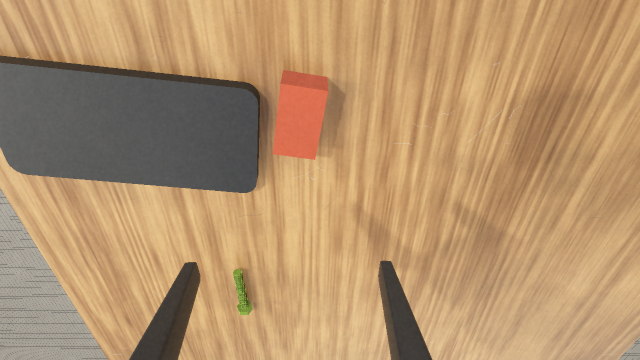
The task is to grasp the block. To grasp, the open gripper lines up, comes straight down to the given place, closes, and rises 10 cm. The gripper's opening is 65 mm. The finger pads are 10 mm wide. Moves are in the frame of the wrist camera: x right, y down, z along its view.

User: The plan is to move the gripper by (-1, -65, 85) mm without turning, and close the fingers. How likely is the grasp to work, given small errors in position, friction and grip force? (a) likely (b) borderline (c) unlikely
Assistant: b

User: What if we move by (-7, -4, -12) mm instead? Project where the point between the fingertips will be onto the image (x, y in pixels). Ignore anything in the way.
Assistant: (265, 266)

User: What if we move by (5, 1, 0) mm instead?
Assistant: (303, 272)
